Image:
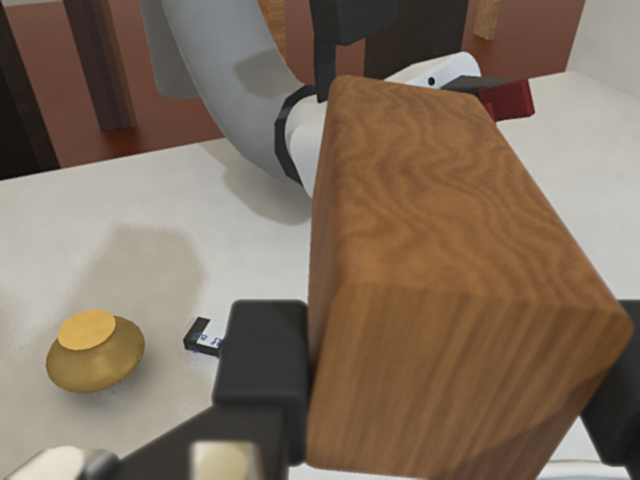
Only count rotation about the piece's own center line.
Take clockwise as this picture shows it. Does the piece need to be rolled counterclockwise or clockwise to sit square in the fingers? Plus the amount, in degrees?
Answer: 9° counterclockwise
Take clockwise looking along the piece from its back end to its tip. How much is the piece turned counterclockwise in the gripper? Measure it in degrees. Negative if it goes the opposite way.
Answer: -9
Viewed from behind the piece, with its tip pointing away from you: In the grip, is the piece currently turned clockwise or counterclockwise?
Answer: Clockwise
